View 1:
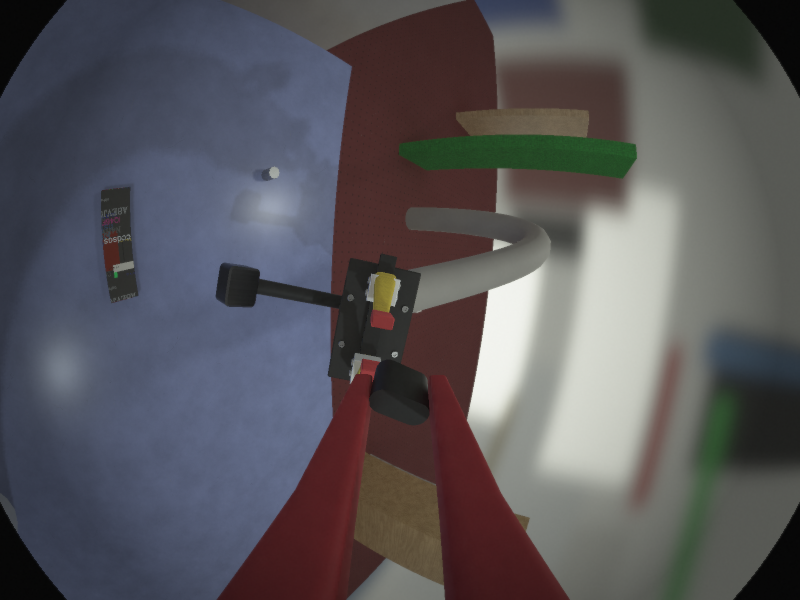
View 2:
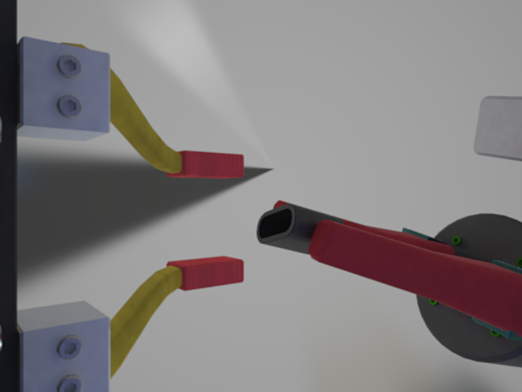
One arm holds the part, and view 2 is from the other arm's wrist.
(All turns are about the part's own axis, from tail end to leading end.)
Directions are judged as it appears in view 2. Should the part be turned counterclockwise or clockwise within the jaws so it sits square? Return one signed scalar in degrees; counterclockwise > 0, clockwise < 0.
-26.1
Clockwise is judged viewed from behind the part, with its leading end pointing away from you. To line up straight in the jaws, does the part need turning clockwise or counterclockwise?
Counterclockwise
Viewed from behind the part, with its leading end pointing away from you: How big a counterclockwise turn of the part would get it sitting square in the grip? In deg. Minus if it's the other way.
26.1
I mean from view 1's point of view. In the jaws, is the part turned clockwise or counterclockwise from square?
Clockwise
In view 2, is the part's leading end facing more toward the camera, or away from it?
Toward
